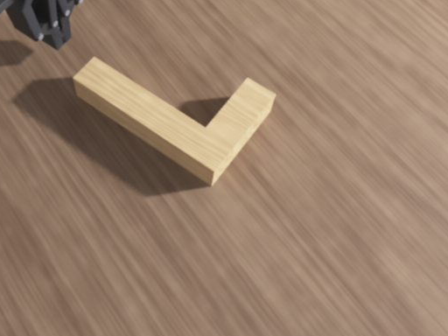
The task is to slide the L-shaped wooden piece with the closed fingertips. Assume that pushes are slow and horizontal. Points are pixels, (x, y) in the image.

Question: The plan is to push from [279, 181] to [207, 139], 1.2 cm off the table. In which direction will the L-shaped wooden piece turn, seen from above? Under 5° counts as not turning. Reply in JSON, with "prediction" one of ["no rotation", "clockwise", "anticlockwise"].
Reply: {"prediction": "no rotation"}

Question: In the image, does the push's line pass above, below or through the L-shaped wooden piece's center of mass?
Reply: Through it

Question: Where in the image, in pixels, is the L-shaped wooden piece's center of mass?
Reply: [177, 119]
